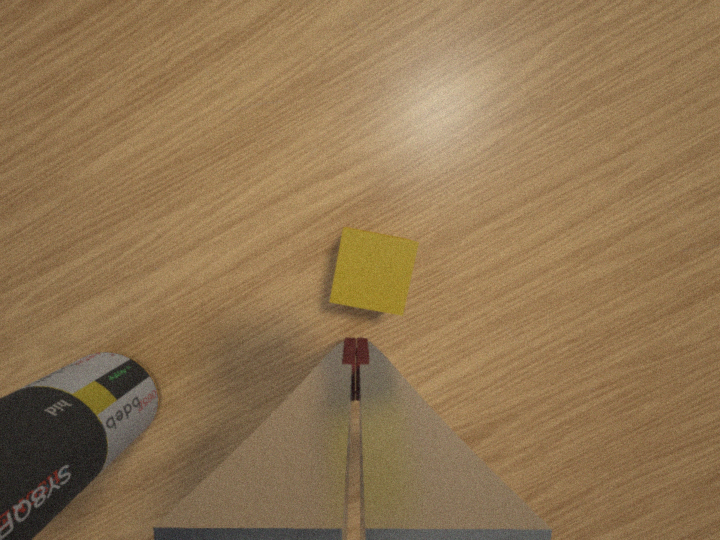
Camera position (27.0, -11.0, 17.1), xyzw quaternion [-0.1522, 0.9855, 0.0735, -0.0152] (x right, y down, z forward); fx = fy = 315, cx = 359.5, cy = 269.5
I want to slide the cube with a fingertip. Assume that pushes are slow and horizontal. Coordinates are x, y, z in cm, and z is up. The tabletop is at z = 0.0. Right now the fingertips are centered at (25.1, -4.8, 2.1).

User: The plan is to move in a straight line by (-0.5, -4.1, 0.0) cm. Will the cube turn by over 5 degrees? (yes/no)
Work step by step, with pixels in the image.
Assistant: The push goes from (355, 352) to (390, 277).
In the image, it goes mostly up.
The center of mass is at (371, 267).
The push's line passes right of the center of mass.
Pushing up, right of the center of mass, turns it counterclockwise.
Answer: yes
